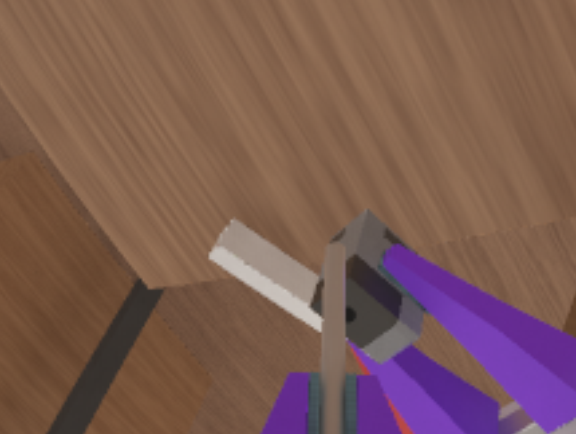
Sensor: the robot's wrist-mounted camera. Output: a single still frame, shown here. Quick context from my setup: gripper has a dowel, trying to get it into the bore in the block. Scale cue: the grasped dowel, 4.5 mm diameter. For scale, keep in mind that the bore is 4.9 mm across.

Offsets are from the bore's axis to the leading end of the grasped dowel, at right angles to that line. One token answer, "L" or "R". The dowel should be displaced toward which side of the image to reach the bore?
R

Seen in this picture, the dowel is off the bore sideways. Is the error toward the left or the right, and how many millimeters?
Toward the left, 6.0 mm

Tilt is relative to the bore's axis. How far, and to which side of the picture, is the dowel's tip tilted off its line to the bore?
8° to the left

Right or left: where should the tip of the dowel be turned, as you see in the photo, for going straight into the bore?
right

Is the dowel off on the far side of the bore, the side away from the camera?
No

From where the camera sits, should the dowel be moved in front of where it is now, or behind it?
behind
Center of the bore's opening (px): (346, 314)
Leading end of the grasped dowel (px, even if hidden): (335, 249)
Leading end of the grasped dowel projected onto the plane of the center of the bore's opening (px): (339, 235)
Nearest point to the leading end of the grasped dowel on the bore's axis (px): (342, 328)
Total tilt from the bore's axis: 9 deg
